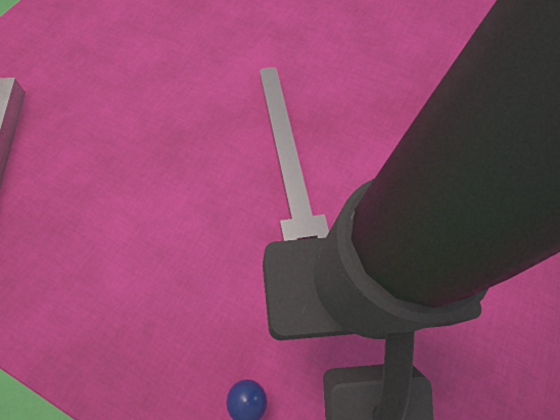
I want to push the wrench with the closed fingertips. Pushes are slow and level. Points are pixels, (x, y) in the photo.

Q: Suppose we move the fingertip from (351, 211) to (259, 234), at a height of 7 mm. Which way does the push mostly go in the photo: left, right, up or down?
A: left

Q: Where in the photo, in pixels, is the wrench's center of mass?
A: (289, 165)

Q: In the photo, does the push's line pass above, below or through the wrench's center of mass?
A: Below it

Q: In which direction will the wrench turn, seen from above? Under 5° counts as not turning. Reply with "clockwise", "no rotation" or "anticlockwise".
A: clockwise
